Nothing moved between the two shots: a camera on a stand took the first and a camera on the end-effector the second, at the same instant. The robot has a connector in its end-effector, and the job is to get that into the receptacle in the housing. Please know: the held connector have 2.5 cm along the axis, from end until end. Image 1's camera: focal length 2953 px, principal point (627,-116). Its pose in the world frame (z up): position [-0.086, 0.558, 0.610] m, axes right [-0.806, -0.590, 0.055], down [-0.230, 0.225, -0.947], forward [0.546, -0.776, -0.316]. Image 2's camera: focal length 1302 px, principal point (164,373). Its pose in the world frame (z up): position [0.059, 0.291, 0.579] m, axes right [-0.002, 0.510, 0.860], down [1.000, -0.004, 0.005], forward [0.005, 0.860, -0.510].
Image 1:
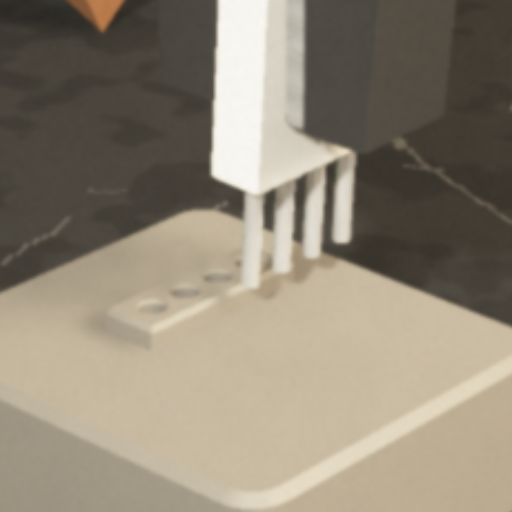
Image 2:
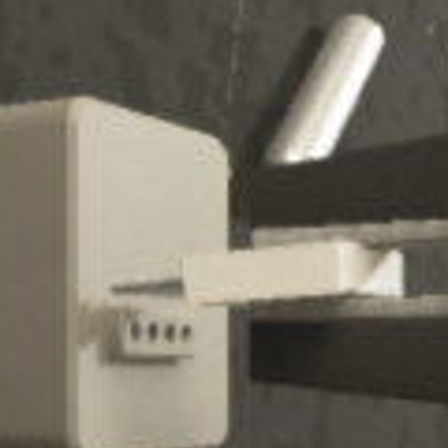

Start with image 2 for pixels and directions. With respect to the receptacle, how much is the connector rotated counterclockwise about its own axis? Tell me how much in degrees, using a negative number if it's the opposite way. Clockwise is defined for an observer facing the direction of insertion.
+1
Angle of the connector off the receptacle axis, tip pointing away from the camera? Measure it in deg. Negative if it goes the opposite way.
0
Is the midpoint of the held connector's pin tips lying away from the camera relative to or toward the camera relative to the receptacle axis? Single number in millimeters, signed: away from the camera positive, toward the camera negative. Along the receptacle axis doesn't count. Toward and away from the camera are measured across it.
-6
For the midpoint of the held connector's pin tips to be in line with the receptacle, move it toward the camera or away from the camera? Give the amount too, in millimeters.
away, 6 mm
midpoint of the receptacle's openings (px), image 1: (201,283)
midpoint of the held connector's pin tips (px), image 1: (296,261)
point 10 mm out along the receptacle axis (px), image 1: (202,163)
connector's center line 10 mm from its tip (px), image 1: (302,143)
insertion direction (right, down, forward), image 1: [-0.06, 0.95, 0.32]
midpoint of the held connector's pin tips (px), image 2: (142,290)
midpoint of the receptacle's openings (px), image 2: (162,333)
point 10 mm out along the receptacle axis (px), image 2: (246,332)
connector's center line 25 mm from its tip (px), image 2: (373,271)
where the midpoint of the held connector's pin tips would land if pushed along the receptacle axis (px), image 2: (132,290)
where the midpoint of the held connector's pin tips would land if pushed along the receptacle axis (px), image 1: (296,275)
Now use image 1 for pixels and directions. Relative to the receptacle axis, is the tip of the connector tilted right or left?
left
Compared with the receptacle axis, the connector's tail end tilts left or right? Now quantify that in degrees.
right, 2°
